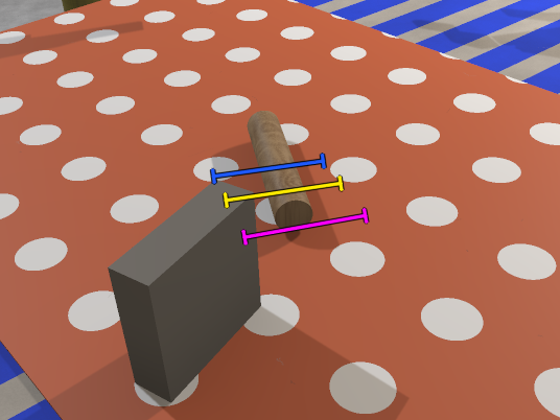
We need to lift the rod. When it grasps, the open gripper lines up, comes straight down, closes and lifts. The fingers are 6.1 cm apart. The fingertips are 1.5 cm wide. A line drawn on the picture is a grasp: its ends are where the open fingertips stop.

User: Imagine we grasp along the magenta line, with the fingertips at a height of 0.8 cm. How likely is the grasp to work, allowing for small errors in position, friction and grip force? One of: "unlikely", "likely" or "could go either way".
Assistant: unlikely
